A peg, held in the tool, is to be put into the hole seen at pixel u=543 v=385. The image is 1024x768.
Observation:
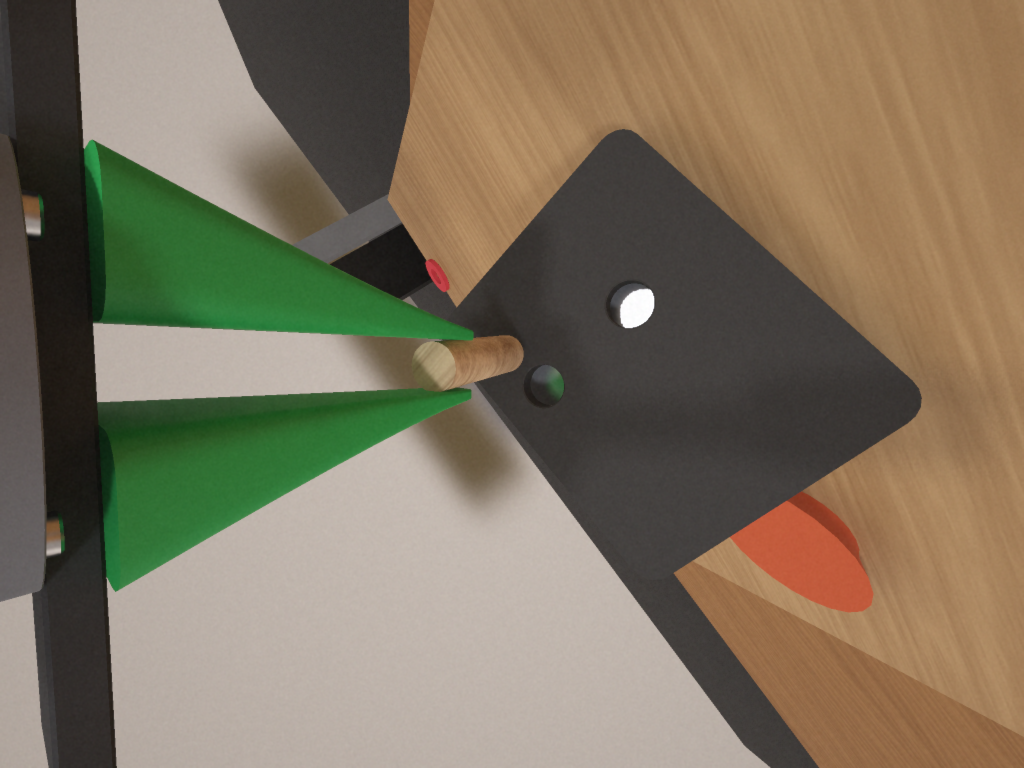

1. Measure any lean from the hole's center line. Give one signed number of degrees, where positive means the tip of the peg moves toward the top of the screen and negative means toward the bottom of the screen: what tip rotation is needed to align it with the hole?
-4
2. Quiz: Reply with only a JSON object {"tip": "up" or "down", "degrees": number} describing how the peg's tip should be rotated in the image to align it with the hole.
{"tip": "down", "degrees": 4}
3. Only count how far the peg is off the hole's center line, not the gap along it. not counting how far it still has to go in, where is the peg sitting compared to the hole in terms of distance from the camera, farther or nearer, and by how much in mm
farther, 11 mm
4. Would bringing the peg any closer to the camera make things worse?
No
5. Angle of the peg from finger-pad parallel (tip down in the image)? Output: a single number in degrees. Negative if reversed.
-4
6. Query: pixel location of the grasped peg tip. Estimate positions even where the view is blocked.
[506, 353]
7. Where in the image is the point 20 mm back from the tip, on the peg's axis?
[481, 358]
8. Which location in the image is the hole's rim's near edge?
[563, 384]
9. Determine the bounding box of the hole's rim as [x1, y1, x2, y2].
[523, 364, 563, 407]
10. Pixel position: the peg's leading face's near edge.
[523, 351]
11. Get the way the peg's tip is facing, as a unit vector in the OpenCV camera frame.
[0.38, -0.14, 0.91]
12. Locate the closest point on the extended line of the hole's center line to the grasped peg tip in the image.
[538, 386]
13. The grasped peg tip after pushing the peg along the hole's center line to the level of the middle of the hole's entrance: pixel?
[511, 353]
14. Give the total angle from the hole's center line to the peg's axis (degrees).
4
